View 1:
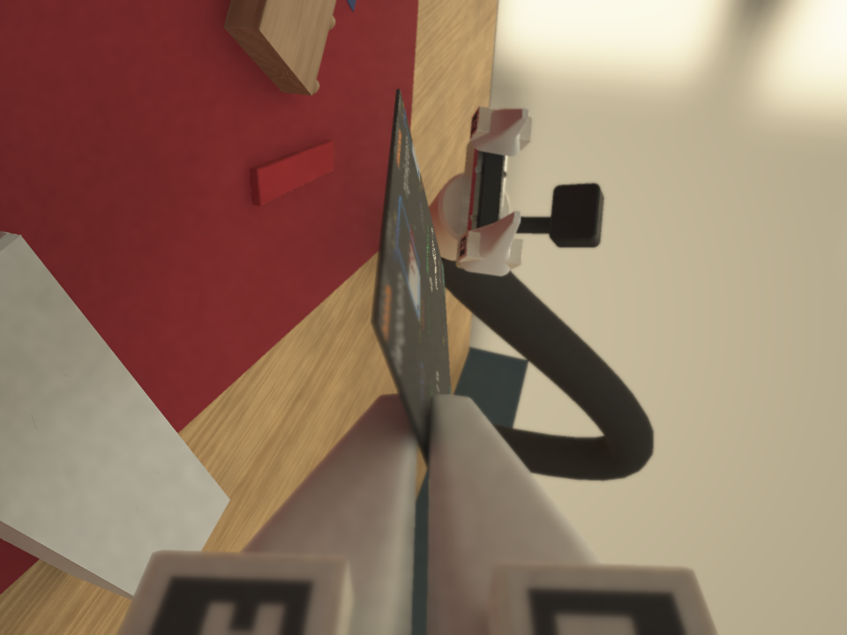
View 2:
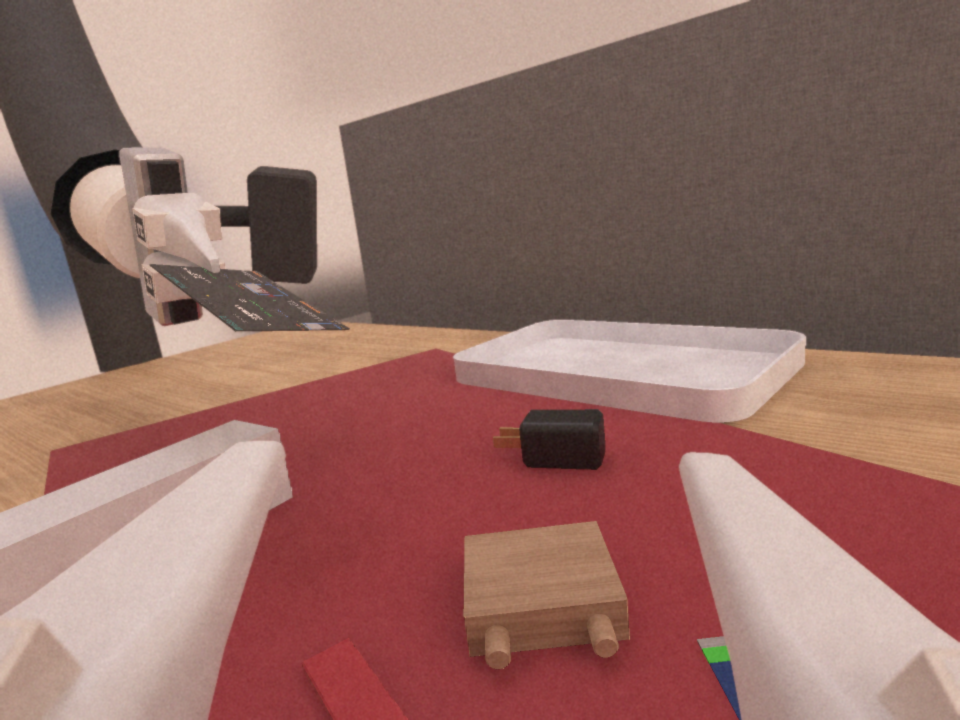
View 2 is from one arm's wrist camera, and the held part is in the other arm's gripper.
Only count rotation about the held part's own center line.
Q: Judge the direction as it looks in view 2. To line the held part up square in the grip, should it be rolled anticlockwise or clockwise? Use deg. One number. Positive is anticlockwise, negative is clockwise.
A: +14

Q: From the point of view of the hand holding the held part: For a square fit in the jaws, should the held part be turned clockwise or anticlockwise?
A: clockwise

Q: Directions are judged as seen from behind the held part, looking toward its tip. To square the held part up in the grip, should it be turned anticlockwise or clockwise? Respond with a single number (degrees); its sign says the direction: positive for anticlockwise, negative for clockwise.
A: -14

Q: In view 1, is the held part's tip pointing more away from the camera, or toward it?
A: away
